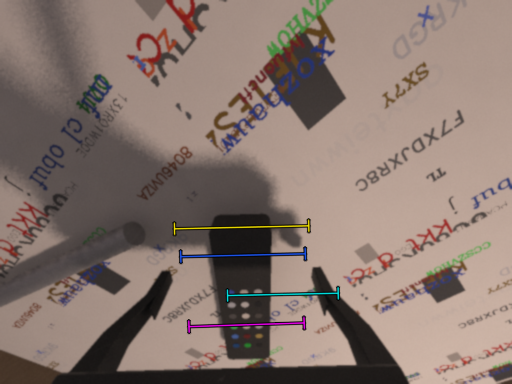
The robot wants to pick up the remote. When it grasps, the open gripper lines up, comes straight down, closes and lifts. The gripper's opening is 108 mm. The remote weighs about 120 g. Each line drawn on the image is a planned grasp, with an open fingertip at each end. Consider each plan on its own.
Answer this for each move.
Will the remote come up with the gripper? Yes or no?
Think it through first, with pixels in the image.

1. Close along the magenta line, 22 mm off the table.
Open fingertips: [189, 326] and [304, 322]
Way in: clear.
Between the pads: nothing. They close 3 mm short of it.
Answer: No

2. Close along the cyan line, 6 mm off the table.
Open fingertips: [227, 295] and [338, 293]
Way in: a finger hits the remote at [225, 304].
Answer: No
